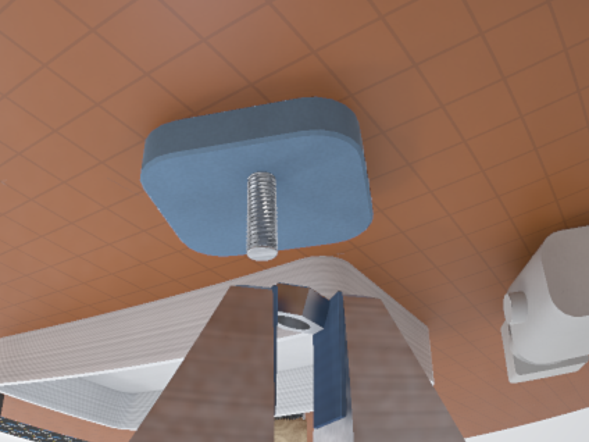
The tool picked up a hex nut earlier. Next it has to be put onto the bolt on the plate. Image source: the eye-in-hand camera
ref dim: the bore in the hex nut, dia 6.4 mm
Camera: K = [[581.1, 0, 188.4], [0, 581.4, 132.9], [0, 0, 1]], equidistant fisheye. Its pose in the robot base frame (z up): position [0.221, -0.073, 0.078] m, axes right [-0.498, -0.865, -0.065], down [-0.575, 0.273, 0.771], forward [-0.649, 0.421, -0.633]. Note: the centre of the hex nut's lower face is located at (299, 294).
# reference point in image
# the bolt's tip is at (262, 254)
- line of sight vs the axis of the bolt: 62 deg
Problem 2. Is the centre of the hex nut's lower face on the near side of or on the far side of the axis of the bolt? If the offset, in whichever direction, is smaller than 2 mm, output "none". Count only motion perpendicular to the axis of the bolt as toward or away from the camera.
near side
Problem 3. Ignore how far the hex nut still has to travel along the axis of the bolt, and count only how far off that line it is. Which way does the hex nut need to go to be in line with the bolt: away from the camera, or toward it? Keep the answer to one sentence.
It needs to go away from the camera.
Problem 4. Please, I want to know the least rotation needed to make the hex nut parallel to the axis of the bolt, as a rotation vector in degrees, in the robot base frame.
[17, -2, 0]
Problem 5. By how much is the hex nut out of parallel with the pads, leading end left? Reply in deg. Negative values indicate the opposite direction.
-14
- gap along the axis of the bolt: 11 mm
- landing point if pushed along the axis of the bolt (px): (297, 236)
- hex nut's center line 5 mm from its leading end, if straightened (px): (300, 322)
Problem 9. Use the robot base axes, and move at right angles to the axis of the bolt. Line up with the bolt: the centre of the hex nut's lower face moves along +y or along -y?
+y
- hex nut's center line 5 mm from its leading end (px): (291, 322)
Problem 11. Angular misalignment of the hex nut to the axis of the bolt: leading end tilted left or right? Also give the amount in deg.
right, 17 deg
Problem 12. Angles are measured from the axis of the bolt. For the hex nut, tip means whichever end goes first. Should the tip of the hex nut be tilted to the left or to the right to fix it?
The tip should be tilted to the left.
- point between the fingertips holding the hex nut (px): (296, 301)
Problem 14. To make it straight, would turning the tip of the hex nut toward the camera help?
No
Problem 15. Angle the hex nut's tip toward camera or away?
away
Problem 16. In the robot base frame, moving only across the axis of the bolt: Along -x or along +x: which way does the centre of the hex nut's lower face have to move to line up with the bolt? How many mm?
-x, 4 mm
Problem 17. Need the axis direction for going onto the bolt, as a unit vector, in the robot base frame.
[0.00, 0.00, -1.00]
